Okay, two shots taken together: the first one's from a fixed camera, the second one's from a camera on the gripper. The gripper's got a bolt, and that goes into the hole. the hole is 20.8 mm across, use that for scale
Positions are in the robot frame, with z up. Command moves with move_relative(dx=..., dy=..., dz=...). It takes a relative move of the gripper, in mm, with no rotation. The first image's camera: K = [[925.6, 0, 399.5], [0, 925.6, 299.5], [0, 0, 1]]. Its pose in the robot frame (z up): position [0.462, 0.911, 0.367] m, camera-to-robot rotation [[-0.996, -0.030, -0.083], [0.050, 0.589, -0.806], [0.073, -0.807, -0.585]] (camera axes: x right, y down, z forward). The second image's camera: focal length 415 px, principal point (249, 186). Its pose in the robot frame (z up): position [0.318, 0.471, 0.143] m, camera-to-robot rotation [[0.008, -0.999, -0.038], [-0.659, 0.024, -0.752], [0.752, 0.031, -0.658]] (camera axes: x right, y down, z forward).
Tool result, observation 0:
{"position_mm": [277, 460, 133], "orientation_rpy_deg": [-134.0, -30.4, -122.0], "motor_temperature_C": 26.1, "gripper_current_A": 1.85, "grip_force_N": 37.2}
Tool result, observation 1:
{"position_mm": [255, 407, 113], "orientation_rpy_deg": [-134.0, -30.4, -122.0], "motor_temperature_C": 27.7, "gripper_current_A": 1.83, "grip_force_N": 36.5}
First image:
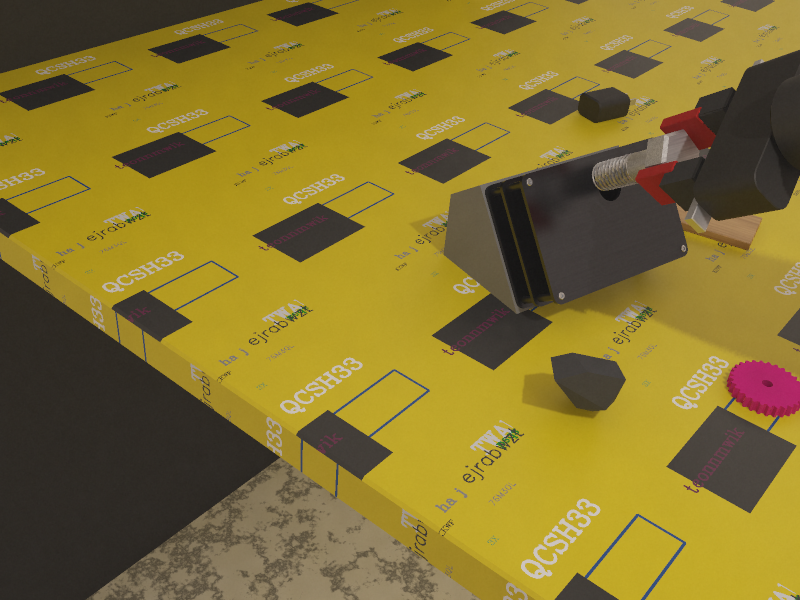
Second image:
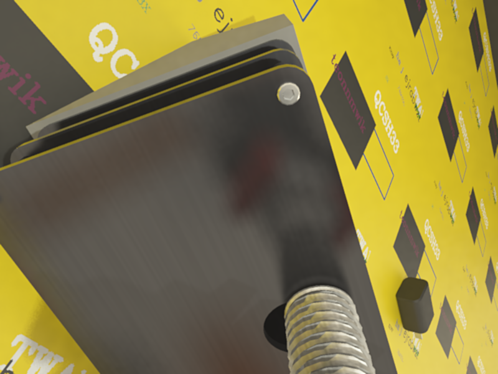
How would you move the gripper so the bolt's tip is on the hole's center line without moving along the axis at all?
move_relative(dx=-7, dy=1, dz=-6)
